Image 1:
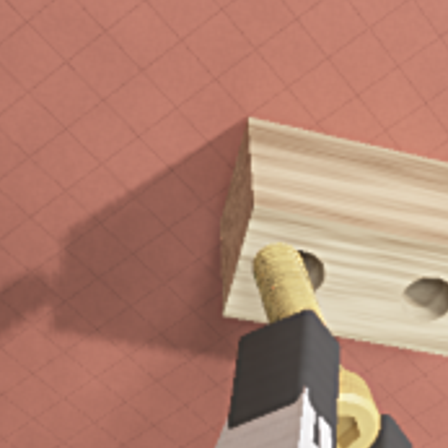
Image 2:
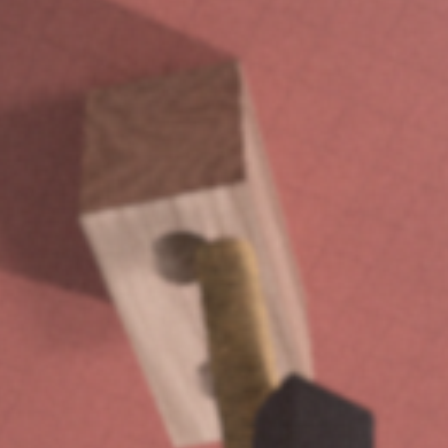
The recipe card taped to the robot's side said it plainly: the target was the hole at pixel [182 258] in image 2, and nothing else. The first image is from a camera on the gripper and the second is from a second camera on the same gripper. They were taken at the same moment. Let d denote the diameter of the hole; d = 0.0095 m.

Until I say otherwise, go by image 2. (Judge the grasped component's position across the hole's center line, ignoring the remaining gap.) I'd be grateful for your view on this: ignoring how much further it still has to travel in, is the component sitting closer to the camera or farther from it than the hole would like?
closer

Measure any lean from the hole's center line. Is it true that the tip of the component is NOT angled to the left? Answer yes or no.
no

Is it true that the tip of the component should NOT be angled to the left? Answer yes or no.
yes

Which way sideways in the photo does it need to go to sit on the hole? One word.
left

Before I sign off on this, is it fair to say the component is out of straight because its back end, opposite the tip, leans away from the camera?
Yes
